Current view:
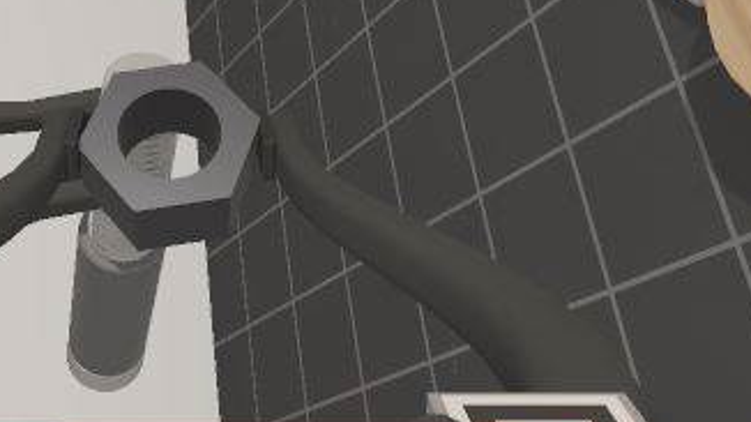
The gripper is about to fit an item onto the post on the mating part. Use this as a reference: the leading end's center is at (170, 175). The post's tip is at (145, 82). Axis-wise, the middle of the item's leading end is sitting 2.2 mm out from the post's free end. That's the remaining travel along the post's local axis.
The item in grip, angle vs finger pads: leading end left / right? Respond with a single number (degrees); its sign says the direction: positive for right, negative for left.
+1
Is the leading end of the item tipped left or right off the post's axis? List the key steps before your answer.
Leading end at (170, 175)
10 mm back along its center line: (169, 144)
If it were straight, that would be at (177, 140)
The difference has a component of 7.2 px left
At about 6.19 px/mm, that's 7.2 / 6.19 = 1.2 mm
Its rear end leans asin(1.2 / 10) = 7° that way, so its leading end points right
Final answer: right
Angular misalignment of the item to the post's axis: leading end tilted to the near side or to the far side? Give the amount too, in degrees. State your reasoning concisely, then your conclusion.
If it were straight, the item would be seen about 35° from end-on
It's seen about 30° from end-on
Its rear end leans 35 - 30 = 5° to the near side, so its leading end points to the far side
Final answer: 5° to the far side
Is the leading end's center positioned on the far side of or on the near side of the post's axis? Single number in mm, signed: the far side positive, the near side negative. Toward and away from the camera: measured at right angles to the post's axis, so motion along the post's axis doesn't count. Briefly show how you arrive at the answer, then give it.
Leading end at (170, 175), post at (145, 82)
Gap along the axis ≈ 2.2 mm
Pushed straight on, it lands at (169, 182)
Its miss has a component of 94.0 px to the near side
Scale that way ≈ 4.57 px/mm
Offset = 94.0 / 4.57 = 20.6 mm
Final answer: -20.6
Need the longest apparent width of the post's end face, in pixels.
78
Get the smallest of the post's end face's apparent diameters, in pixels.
61
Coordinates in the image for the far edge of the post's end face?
(150, 53)
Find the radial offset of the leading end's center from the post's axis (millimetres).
21.8
